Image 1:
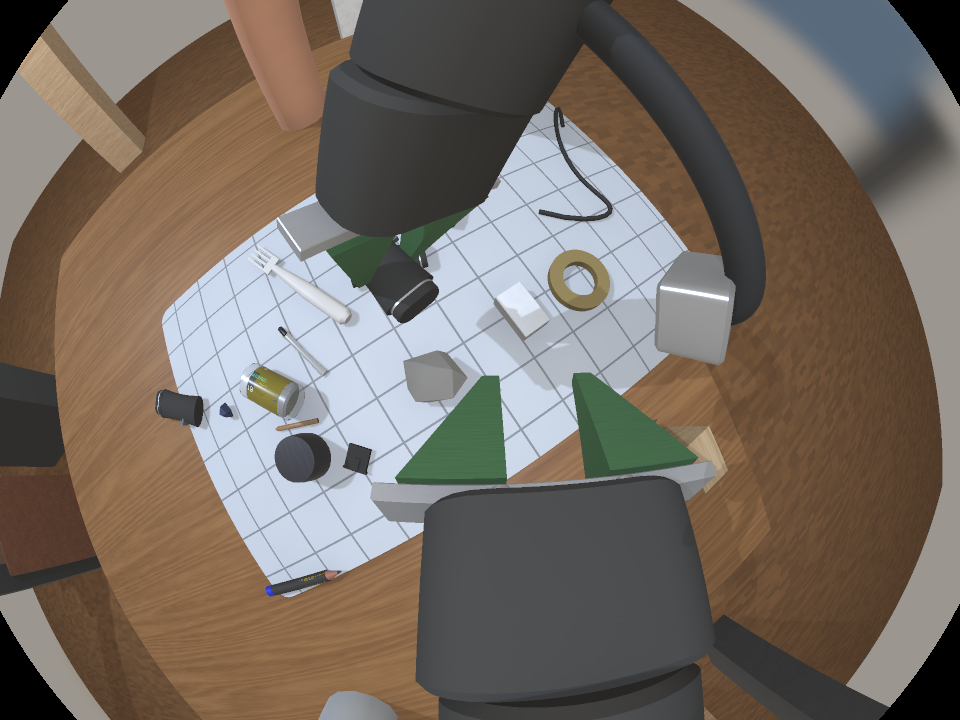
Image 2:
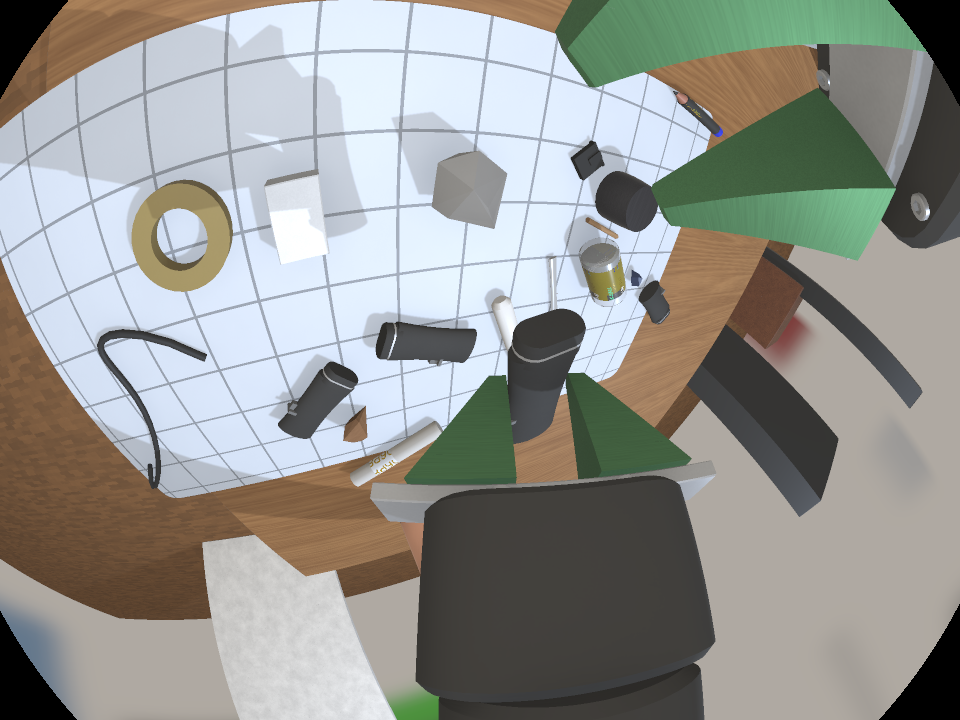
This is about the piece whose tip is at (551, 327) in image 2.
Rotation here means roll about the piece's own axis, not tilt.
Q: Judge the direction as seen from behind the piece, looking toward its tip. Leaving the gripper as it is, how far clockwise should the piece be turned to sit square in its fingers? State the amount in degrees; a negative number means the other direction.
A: -25
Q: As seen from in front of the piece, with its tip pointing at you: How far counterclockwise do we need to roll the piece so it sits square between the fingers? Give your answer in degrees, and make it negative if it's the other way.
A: -25
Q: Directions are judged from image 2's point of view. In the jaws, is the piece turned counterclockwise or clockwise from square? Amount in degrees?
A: Counterclockwise, 25°
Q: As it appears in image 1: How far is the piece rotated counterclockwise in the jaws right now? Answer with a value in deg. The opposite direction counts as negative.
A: +25
